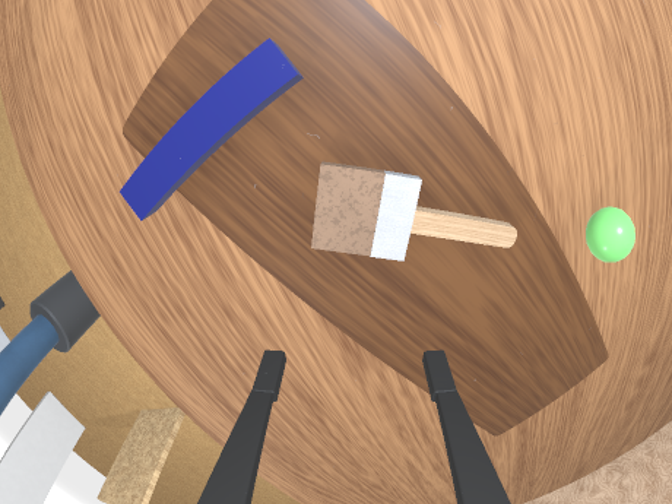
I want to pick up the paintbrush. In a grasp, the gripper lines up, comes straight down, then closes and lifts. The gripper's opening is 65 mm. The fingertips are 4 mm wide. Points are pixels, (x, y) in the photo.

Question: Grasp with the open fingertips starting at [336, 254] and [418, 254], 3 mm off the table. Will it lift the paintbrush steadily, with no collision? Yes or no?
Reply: No
